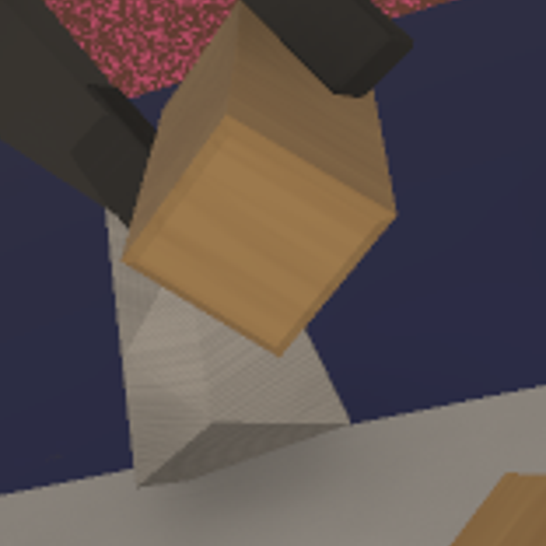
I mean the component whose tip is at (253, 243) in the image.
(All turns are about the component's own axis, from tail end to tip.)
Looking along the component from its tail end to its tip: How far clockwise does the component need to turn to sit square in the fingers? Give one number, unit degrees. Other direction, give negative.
-7.9
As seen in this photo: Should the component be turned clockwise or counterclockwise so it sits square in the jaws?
clockwise
